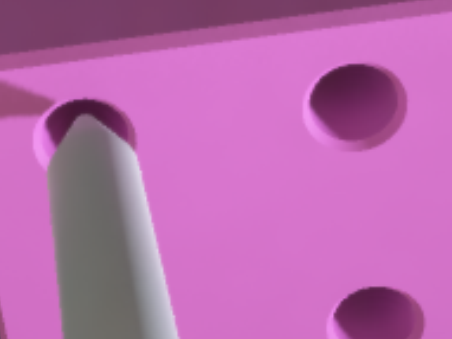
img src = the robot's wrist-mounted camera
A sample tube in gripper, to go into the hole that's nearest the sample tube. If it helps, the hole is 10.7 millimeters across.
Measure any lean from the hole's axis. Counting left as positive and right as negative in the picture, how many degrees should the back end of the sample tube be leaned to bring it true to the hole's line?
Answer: 7°

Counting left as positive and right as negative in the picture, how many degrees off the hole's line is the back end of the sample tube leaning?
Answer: -7°

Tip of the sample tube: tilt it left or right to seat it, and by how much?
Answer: Right by 7°

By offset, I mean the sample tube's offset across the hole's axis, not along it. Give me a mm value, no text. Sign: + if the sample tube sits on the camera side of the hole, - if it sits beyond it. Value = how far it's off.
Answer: 4.3

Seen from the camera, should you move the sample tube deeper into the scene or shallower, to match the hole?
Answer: Deeper
